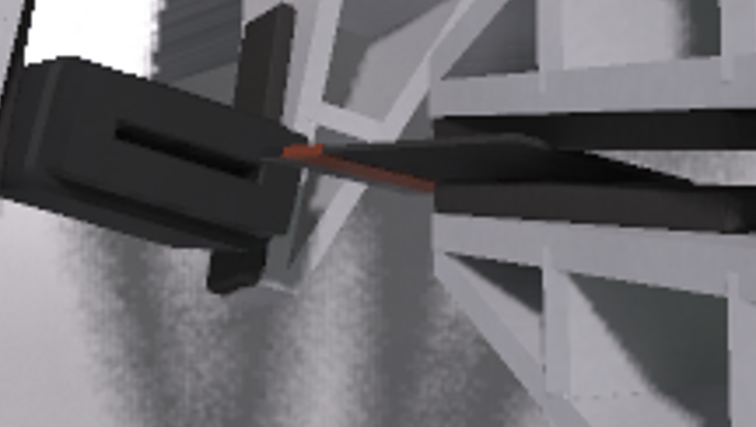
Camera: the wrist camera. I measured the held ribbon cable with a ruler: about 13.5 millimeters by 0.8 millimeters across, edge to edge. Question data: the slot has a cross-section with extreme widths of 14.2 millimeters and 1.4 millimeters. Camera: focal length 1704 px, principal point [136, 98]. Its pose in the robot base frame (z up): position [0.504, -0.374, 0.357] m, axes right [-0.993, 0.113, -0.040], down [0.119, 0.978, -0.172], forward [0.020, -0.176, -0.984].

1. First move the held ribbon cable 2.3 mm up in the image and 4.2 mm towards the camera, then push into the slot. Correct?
Not yet. Twist the held ribbon cable 4° clockwise, as seen from its tail end. Then make that move, and push it straight in.
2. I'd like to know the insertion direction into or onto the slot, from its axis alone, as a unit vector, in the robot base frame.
[0.41, -0.15, -0.90]
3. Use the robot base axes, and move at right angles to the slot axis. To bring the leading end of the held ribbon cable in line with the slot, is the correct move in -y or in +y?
-y
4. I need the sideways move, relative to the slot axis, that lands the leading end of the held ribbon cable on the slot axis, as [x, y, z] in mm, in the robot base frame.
[3.7, -2.2, 2.0]
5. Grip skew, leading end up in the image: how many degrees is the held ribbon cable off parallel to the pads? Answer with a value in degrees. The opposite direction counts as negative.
-2
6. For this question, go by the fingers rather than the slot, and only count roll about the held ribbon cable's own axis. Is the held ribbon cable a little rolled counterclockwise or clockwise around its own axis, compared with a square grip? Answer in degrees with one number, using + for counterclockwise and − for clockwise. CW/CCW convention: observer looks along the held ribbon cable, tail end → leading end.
-14
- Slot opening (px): [190, 152]
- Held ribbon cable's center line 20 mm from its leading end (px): [480, 166]
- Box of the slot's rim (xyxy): [115, 121, 262, 182]
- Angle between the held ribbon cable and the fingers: 2°
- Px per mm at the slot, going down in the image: 11.5
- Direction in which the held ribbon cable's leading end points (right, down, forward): [-0.39, 0.06, 0.92]
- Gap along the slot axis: 17.6 mm
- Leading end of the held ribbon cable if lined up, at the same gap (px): [285, 145]
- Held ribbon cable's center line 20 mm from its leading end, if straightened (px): [480, 165]
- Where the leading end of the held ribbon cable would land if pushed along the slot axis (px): [235, 176]
